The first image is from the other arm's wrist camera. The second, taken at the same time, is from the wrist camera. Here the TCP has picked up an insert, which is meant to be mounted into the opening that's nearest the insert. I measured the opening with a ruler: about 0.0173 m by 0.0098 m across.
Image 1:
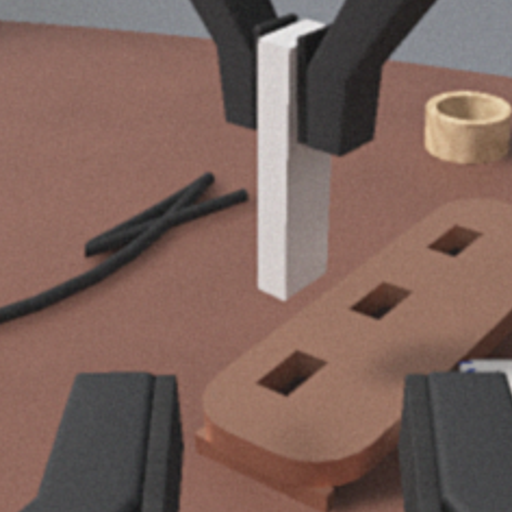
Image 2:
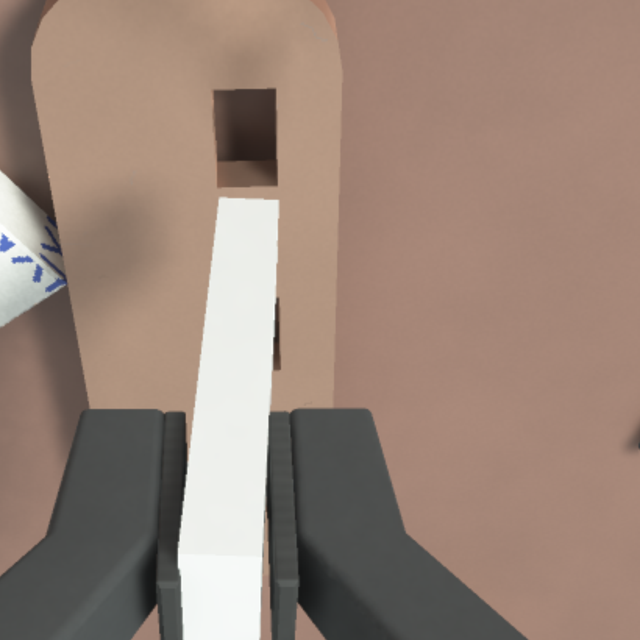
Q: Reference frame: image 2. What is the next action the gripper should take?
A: Tilt the insert's back end 3° to the right, pivoting on its leading end. Roll it 2° anticlockwise, as seen from its back end. Shift the insert 1.6 mm nearer to the camera. Then slide it straight in.
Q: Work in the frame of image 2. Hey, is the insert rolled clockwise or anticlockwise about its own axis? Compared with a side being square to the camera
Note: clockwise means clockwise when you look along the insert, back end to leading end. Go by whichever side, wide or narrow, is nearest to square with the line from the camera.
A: Anticlockwise
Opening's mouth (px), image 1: (292, 372)
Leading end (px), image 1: (292, 280)
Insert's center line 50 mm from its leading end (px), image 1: (296, 82)
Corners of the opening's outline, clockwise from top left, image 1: (254, 383), (297, 349), (328, 362), (287, 397)
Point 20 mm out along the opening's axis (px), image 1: (289, 303)
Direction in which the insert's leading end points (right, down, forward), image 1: [-0.05, 0.80, 0.60]
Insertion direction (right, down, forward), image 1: [0.00, 0.82, 0.57]
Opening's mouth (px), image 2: (245, 139)
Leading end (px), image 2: (248, 245)
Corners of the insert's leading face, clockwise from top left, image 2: (219, 197), (278, 200), (275, 290), (219, 288)
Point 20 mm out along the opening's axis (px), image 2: (247, 213)
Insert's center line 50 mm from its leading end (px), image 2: (226, 519)
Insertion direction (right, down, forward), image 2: [-0.05, -0.69, 0.73]
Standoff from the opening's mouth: 25.6 mm
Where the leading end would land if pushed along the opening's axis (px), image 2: (246, 148)
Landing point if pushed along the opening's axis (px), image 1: (295, 369)
